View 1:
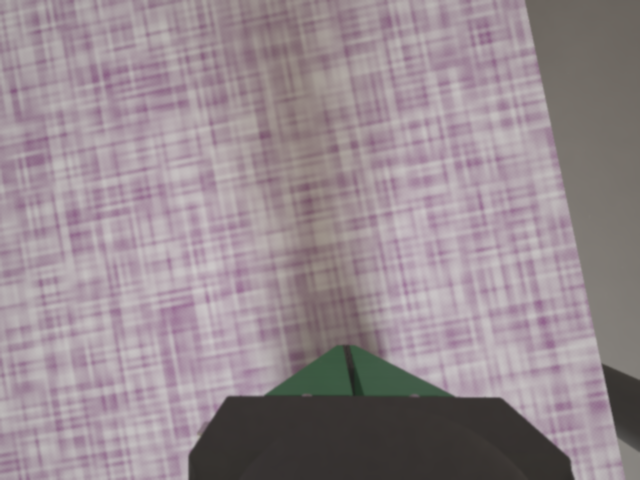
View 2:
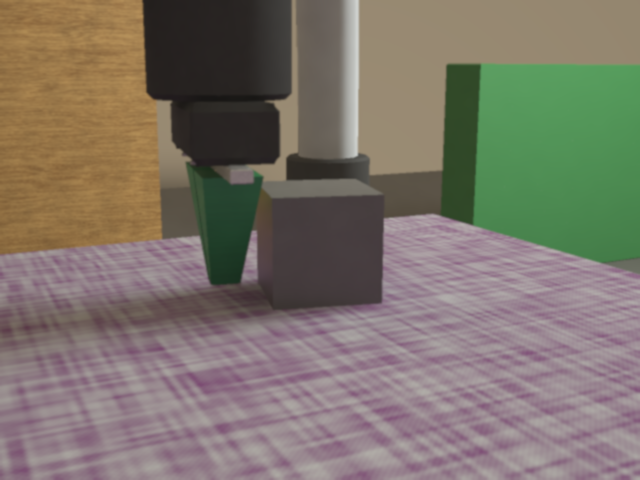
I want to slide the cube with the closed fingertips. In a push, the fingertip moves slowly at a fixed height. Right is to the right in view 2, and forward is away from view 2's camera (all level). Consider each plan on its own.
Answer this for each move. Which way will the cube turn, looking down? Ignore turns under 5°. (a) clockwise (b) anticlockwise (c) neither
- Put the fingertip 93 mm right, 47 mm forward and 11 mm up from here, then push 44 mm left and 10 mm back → b
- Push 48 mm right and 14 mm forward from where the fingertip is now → c
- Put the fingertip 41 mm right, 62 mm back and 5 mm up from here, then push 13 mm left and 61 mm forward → a
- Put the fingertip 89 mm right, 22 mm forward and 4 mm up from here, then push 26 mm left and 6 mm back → c
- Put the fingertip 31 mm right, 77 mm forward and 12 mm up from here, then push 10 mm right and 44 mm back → c
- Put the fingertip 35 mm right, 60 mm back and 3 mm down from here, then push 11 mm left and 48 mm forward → a
